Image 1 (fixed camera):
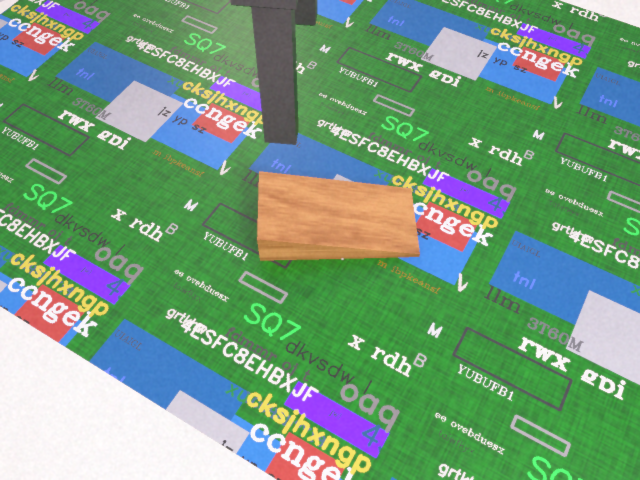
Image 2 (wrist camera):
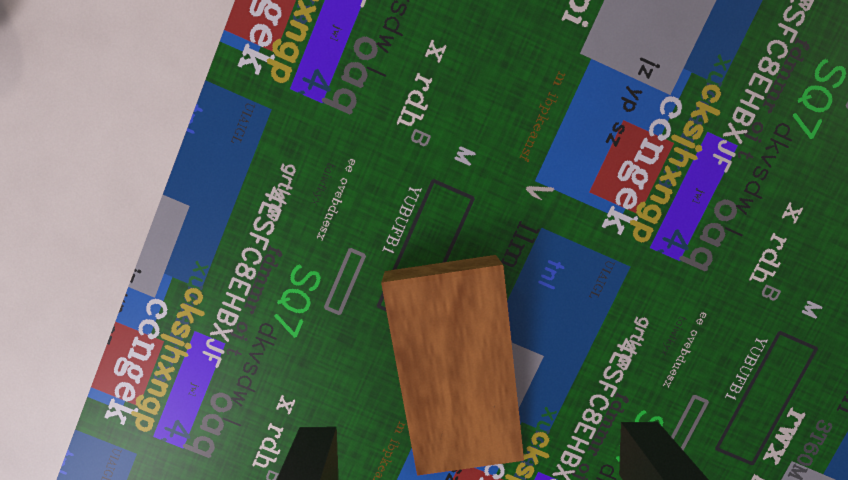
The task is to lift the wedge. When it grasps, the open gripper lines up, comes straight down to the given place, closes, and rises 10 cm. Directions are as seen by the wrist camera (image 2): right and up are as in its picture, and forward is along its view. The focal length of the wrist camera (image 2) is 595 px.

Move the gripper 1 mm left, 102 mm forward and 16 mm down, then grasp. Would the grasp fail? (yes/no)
yes

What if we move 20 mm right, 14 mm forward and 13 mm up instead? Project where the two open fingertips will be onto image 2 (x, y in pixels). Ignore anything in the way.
[430, 374] and [682, 370]

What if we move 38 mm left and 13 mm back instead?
[139, 471] and [448, 466]

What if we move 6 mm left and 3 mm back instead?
[309, 453] and [594, 449]

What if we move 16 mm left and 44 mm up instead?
[268, 249] and [547, 245]
